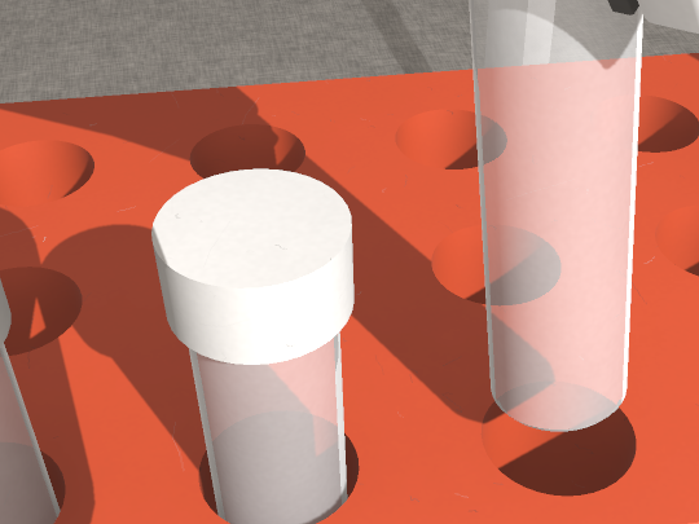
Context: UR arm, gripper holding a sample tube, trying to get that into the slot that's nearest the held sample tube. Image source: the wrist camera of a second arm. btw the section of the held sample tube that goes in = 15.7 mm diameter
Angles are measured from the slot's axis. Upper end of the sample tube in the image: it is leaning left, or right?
left

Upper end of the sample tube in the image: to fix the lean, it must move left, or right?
right

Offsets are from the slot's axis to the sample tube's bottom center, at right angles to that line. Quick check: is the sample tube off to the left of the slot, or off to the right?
It's off to the left.

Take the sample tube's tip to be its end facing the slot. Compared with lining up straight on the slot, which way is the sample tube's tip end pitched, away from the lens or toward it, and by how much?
Toward the lens, 4°

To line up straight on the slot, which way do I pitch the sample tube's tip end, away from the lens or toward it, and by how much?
Away from the lens, 4°

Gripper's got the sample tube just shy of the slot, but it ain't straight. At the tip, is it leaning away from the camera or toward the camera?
Toward
